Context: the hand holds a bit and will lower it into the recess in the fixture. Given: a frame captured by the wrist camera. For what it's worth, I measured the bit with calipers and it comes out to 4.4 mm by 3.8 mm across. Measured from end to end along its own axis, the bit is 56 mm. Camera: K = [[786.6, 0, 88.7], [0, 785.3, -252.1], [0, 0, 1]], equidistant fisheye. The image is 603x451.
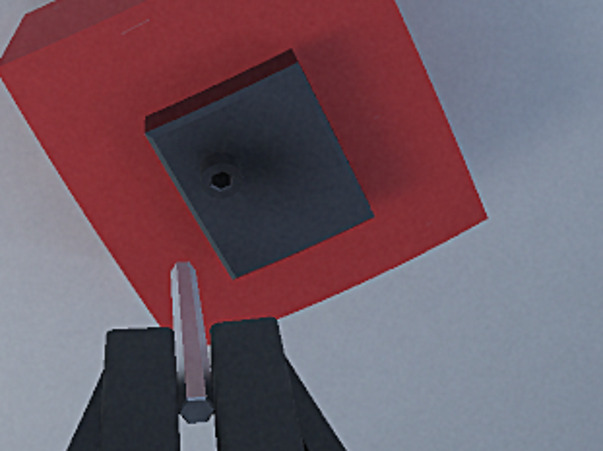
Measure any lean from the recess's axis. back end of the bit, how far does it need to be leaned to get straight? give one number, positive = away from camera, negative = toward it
+18°
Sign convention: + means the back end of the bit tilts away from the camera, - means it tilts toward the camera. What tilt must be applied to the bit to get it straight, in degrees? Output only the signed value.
+18
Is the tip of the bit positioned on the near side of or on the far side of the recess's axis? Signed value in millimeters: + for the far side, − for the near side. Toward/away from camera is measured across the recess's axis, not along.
-5.9
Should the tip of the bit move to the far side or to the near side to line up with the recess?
far side
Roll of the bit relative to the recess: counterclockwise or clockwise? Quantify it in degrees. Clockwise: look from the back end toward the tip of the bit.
Hard to tell from this view: somewhere between 41° clockwise and 12° clockwise. I'd look again from closer, or from another side.
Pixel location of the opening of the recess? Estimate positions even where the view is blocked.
(221, 181)
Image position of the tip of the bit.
(183, 271)
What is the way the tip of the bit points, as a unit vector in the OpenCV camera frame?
[0.08, 0.33, 0.94]
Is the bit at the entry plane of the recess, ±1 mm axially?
no
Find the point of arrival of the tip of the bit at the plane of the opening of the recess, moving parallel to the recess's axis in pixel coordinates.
(180, 163)
